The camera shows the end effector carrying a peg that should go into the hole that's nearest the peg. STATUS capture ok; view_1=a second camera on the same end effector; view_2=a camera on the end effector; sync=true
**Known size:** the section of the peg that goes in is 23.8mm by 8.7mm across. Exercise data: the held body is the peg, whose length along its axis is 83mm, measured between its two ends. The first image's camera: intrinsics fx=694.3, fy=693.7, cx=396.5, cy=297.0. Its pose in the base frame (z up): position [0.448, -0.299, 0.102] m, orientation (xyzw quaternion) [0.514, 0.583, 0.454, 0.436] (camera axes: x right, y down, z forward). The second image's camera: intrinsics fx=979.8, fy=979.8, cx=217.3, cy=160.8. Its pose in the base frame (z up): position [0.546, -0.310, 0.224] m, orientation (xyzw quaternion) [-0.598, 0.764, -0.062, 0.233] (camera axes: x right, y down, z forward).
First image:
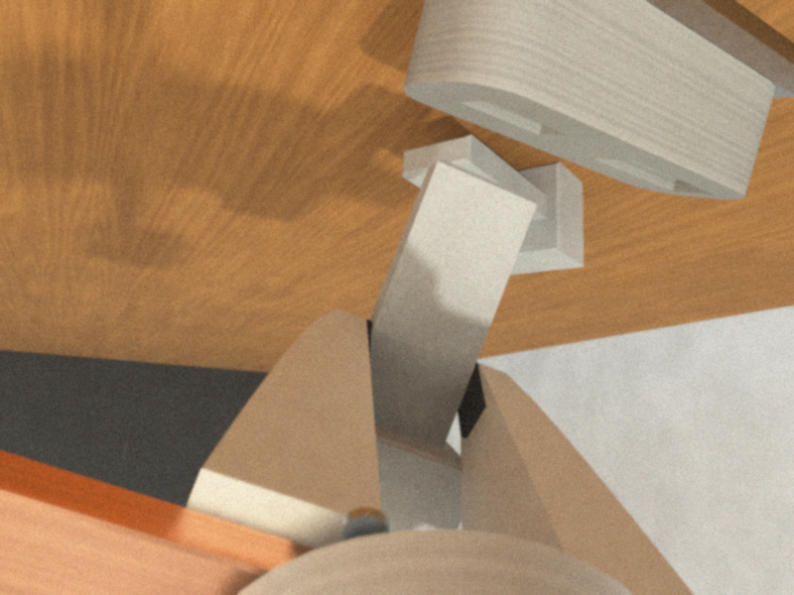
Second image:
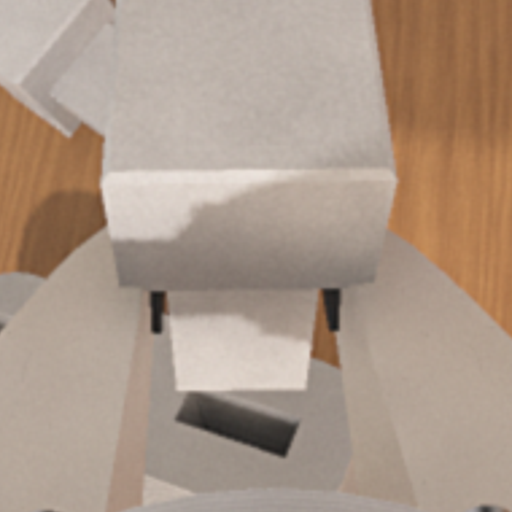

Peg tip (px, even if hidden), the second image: [240, 370]
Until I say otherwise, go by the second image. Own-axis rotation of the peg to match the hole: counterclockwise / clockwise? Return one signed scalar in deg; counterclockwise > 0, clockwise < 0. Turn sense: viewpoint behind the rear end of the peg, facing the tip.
-24
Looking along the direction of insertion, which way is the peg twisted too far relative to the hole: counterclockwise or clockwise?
counterclockwise
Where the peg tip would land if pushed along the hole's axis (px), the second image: [250, 406]
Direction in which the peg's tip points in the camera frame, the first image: [0.36, -0.93, 0.02]
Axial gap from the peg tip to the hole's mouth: 14.2 mm
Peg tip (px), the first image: [483, 181]
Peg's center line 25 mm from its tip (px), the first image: [442, 286]
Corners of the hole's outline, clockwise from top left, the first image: [459, 102], [486, 100], [568, 135], [539, 134]
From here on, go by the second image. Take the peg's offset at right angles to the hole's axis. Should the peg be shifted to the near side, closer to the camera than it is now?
Yes
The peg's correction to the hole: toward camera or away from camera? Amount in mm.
Toward camera, 1.8 mm.
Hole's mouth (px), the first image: [514, 119]
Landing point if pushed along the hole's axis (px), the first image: [499, 117]
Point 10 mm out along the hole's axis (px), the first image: [503, 164]
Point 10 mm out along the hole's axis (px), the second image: [229, 394]
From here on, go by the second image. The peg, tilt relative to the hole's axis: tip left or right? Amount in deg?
7 degrees left
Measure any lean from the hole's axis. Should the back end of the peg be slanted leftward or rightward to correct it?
It should be slanted leftward.
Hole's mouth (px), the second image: [237, 419]
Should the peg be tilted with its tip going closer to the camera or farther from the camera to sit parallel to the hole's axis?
Closer
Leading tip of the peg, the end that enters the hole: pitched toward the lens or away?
Away
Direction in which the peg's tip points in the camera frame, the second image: [0.01, 0.61, 0.79]
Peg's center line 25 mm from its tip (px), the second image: [241, 305]
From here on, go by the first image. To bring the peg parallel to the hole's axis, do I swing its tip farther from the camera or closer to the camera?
Closer
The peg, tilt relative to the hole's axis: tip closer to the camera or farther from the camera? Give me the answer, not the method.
Farther
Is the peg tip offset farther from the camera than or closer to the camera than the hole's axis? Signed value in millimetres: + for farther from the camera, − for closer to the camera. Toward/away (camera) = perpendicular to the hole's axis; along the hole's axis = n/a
1.7
